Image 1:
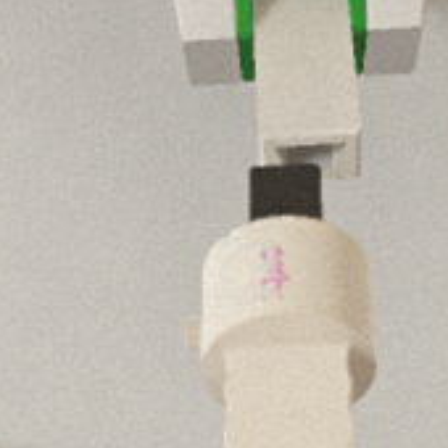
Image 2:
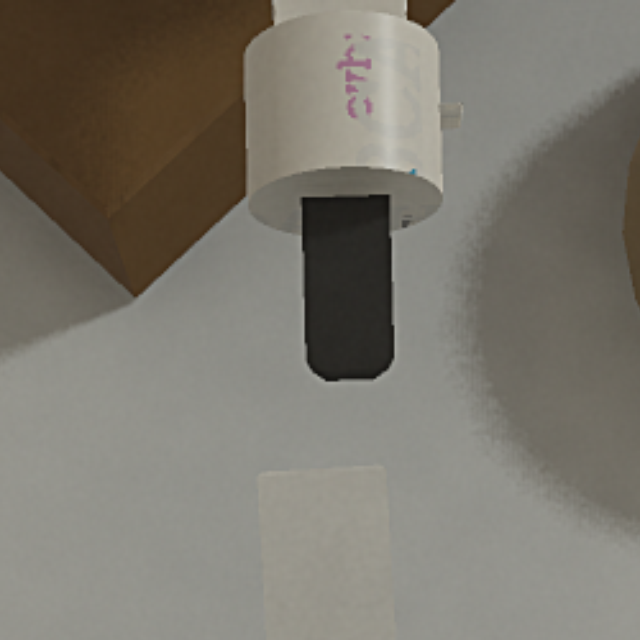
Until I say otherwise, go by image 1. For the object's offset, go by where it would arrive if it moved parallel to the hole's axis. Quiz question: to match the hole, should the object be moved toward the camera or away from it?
Away from it
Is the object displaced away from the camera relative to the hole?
No
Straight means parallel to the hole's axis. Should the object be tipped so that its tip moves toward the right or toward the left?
Its tip should move toward the left.
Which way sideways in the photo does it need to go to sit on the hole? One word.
right
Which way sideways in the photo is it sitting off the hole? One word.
left
